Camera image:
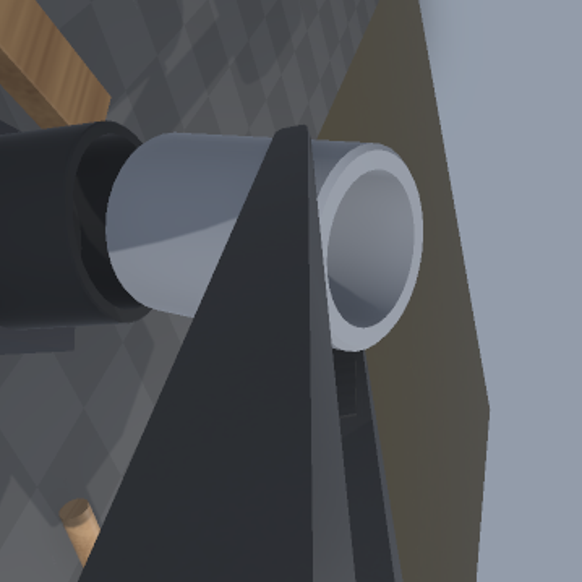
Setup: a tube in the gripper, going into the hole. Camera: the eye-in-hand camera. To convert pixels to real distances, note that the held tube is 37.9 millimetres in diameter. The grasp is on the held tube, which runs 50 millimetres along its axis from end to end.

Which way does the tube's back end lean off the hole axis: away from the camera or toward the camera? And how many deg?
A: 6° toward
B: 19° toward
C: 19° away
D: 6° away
B
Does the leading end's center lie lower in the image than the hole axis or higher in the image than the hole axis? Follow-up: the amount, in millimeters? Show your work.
Leading end at [176, 222], hole at [124, 222]
Gap along the axis ≈ 13.4 mm
Pushed straight in, it lands at [120, 228]
Its miss has a component of 5.6 px down in the image
Scale that way ≈ 4.62 px/mm
Offset = 5.6 / 4.62 = 1.2 mm
Answer: lower, 1.2 mm
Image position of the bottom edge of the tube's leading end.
[176, 309]
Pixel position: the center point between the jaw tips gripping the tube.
[320, 222]
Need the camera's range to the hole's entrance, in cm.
19.6 cm
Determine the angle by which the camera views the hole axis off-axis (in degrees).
60°
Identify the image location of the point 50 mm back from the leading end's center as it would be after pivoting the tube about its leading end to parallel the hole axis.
[405, 200]
